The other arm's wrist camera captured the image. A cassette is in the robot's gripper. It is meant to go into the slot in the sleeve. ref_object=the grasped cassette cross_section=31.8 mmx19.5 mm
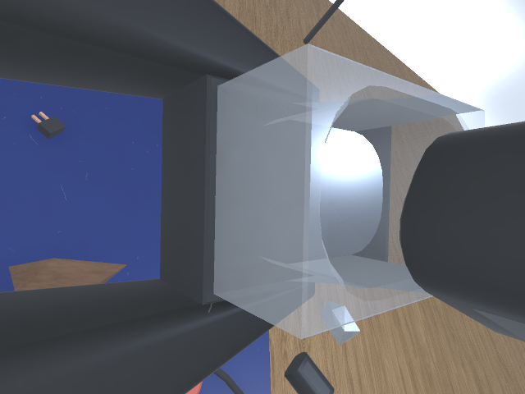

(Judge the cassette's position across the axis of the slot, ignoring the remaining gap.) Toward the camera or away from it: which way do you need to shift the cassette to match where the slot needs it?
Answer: Toward
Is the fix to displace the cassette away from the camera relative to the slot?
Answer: No
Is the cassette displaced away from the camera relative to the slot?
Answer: Yes
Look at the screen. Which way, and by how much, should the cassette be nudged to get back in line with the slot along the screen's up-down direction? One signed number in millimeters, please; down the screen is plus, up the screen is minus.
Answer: -5 mm
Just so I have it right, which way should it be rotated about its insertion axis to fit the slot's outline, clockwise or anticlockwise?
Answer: Anticlockwise
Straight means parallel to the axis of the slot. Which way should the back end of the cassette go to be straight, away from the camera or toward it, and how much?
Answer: Away from the camera, 8 degrees.
